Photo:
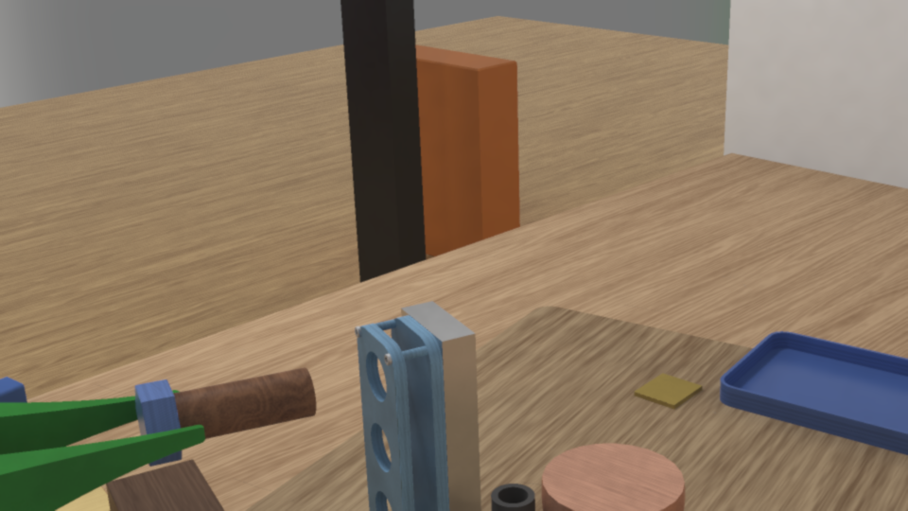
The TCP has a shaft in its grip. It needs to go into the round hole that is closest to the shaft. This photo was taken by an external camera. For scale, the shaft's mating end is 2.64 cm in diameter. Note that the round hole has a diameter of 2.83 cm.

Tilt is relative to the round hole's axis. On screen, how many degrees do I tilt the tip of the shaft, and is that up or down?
2°, up
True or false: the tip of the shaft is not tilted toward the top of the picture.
True
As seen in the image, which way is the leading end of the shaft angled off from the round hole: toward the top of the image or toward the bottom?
bottom
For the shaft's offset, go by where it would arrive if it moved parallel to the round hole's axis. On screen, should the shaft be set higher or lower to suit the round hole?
lower
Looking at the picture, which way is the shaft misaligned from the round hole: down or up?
Up
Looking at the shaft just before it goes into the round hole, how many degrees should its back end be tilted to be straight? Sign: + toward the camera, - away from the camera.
+3°
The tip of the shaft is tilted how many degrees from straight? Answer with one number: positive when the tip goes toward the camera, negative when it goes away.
+3°
